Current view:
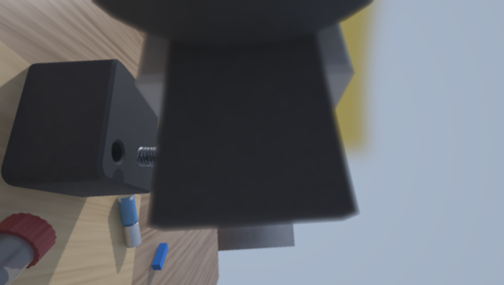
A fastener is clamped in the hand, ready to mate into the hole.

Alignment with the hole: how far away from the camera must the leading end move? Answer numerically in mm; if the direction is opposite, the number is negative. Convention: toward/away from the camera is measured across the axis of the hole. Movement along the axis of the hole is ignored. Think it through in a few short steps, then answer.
Leading end at [140, 156], hole at [118, 151]
Gap along the axis ≈ 8.0 mm
Pushed straight in, it lands at [127, 157]
Its miss has a component of 8.5 px farther from the camera
Scale that way ≈ 0.87 px/mm
Offset = 8.5 / 0.87 = 9.8 mm
=> -9.8
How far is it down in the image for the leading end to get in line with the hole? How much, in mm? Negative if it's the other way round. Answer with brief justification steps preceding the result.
Leading end at [140, 156], hole at [118, 151]
Gap along the axis ≈ 8.0 mm
Pushed straight in, it lands at [127, 157]
Its miss has a component of 5.9 px down in the image
Scale that way ≈ 1.68 px/mm
Offset = 5.9 / 1.68 = 3.5 mm
=> -3.5
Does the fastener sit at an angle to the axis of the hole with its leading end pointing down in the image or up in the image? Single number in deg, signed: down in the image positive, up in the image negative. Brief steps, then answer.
Leading end at [140, 156]
10 mm back along its center line: [156, 156]
If it were straight, that would be at [156, 155]
The difference has a component of 1.1 px down in the image
At about 1.63 px/mm, that's 1.1 / 1.63 = 0.7 mm
Its back end leans asin(0.7 / 10) = 4° that way, so its leading end points up in the image
=> -4
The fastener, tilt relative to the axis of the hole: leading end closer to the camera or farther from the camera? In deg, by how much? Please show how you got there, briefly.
Leading end at [140, 156]
10 mm back along its center line: [156, 156]
If it were straight, that would be at [156, 155]
The difference has a component of 0.2 px closer to the camera
At about 0.62 px/mm, that's 0.2 / 0.62 = 0.3 mm
Its back end leans asin(0.3 / 10) = 2° that way, so its leading end points farther from the camera
=> 2 degrees farther
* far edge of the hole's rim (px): [124, 151]
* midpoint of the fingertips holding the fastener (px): [250, 161]
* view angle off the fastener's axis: 64 degrees
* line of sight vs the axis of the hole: 62 degrees
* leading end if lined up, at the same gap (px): [132, 151]
